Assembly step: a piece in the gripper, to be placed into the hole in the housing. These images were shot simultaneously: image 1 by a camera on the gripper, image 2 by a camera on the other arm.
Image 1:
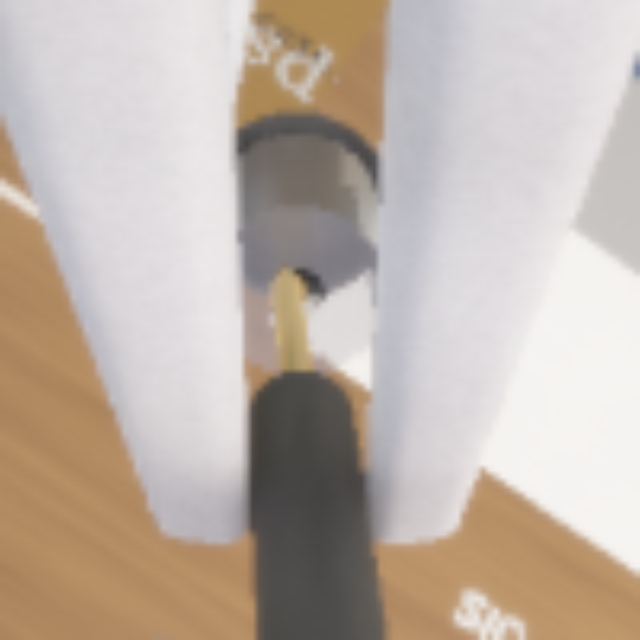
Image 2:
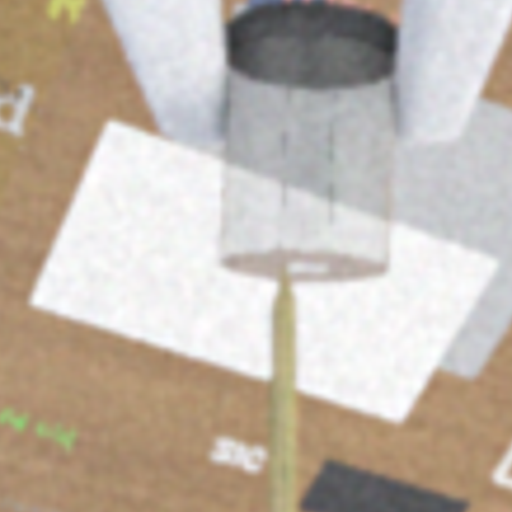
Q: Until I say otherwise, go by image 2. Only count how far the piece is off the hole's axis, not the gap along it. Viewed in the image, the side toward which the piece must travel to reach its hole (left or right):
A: Right

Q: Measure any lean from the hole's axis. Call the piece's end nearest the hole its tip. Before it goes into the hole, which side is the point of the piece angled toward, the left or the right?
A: It's angled toward the left.

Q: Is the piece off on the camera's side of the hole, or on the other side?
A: the camera's side

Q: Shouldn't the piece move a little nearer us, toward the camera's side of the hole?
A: No
